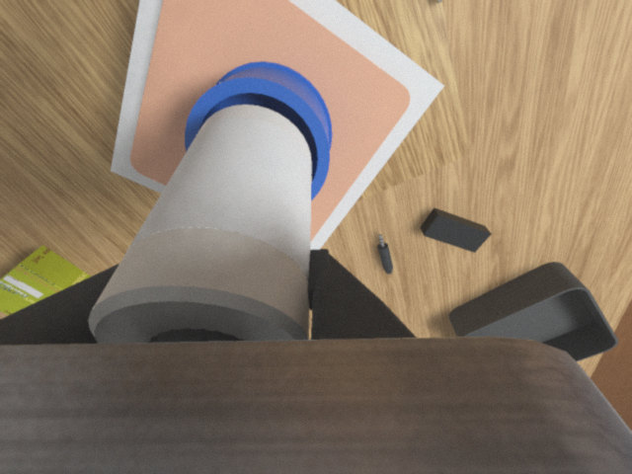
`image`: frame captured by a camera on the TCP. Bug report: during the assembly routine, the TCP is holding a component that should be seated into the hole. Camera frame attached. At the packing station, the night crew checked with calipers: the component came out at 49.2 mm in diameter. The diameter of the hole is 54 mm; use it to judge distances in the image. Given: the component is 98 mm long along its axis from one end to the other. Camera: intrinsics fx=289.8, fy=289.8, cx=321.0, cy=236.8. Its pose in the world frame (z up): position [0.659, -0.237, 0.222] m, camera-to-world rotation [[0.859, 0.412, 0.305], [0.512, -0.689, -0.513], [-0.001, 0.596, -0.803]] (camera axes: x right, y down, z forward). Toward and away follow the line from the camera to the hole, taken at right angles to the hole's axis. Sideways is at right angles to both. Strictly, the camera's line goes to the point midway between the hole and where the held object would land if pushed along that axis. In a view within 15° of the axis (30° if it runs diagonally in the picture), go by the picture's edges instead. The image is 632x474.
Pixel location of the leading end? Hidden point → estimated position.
(255, 159)
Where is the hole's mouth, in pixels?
(258, 158)
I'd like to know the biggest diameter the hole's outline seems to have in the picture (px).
126
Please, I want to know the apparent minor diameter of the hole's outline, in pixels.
110
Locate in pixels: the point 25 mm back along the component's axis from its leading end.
(246, 194)
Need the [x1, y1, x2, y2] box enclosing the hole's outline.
[197, 93, 317, 208]
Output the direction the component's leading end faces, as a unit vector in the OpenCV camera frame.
[-0.02, -0.72, 0.70]
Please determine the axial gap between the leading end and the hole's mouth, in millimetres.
3.8
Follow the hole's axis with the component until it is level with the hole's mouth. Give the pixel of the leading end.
(257, 156)
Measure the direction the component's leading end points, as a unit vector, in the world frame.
[-0.10, 0.13, -0.99]
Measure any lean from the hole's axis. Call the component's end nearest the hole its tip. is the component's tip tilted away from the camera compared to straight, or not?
no
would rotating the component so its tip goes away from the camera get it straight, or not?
yes
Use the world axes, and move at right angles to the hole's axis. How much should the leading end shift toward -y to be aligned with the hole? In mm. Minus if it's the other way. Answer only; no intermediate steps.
0.4
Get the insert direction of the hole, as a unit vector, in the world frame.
[0.00, 0.00, -1.00]
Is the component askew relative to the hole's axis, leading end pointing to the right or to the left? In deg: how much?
6° left
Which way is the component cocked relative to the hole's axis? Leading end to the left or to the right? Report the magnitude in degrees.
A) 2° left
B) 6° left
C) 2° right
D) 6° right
B
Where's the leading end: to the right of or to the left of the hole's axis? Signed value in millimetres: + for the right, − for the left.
-0.7
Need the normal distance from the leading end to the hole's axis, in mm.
0.8
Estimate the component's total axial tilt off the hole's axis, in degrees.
9
